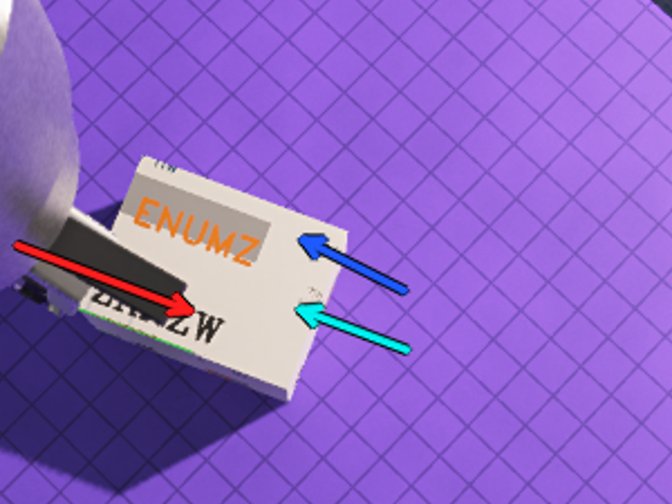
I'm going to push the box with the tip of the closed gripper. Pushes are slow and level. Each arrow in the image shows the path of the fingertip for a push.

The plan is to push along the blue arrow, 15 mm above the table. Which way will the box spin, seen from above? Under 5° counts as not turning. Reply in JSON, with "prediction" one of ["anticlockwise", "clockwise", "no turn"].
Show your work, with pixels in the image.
The push goes from (404, 290) to (303, 239).
In the image, it goes mostly left.
The center of mass is at (218, 282).
The push's line passes above the center of mass.
Pushing left, above the center of mass, turns it counterclockwise.
Answer: {"prediction": "anticlockwise"}
